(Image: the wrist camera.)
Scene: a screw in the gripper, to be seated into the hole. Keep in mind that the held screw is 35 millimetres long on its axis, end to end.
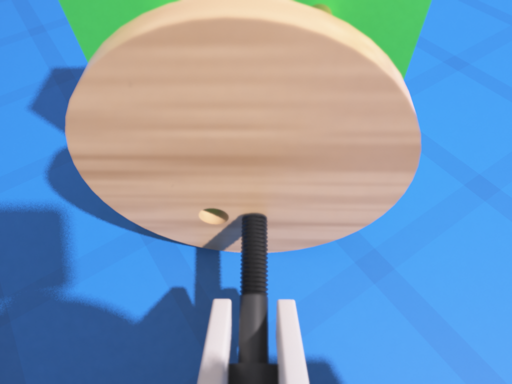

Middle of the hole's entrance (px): [213, 216]
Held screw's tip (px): [254, 217]
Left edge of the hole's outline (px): [198, 215]
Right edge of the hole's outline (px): [228, 217]
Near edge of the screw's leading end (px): [255, 212]
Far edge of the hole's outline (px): [213, 224]
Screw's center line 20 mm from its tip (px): [253, 307]
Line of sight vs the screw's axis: 66°
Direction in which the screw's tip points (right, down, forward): [0.01, -0.88, 0.48]
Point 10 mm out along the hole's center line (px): [208, 255]

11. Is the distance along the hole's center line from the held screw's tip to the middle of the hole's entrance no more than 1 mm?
Yes
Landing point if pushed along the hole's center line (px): [254, 215]

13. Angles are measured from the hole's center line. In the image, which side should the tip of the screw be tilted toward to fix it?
Right

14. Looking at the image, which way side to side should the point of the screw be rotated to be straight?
Right

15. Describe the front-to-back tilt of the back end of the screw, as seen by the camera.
Leaning away from the camera

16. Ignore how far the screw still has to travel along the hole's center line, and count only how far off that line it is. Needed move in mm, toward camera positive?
-1.8 mm

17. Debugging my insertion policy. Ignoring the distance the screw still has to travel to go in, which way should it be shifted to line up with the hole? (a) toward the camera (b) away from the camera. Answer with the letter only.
b
